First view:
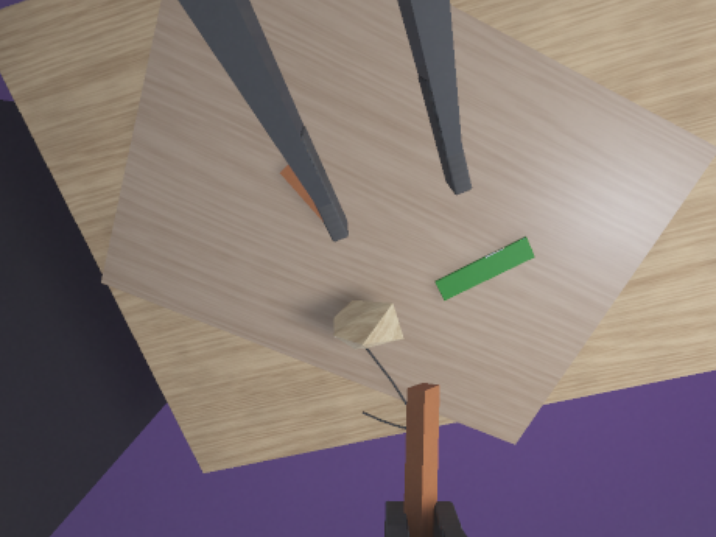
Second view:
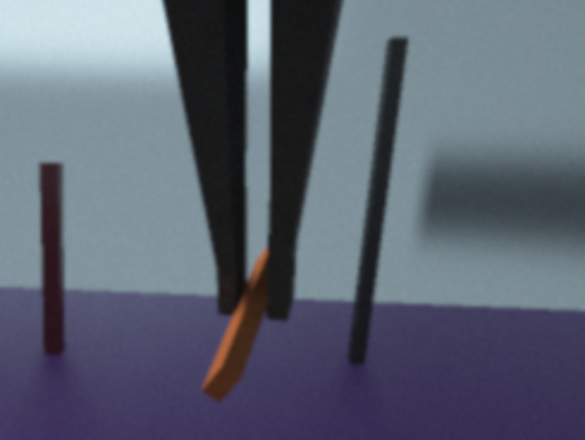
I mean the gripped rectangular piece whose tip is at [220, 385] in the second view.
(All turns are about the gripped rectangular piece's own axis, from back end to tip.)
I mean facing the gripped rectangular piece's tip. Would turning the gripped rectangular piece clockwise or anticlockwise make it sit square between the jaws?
Anticlockwise

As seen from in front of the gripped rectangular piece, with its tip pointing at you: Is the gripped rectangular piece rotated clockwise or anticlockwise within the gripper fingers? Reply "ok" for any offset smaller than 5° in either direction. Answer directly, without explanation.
Clockwise

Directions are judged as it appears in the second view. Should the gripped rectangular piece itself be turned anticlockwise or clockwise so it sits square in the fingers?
Anticlockwise
